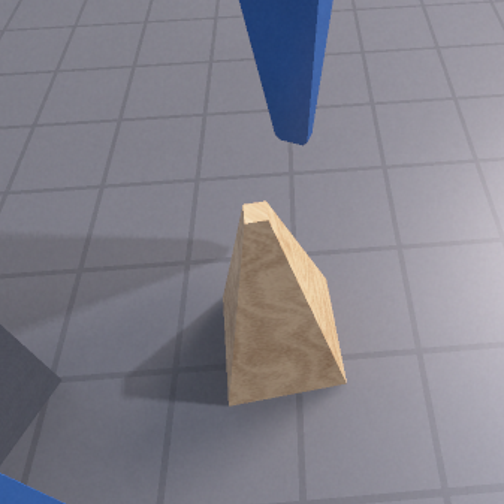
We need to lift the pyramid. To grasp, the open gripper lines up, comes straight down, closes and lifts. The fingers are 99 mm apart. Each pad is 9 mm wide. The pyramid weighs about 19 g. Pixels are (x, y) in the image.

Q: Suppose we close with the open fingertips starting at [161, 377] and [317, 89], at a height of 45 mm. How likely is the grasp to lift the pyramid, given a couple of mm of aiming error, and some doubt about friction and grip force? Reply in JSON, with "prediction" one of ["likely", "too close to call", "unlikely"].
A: {"prediction": "unlikely"}
